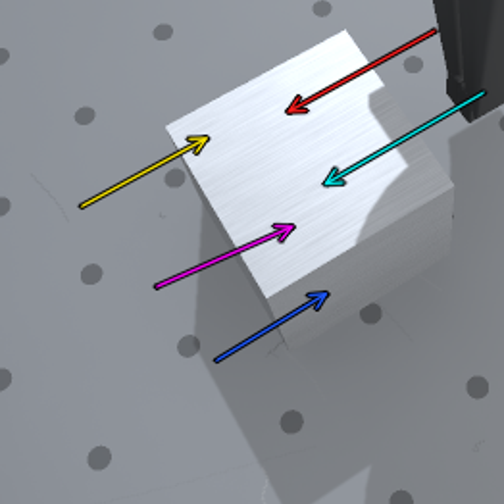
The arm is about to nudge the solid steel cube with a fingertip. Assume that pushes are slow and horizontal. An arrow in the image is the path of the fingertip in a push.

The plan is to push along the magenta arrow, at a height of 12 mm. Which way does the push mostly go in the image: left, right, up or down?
right

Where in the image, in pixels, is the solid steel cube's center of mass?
(317, 195)

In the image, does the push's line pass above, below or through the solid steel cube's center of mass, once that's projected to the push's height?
Through it

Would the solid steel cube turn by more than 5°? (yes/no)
no
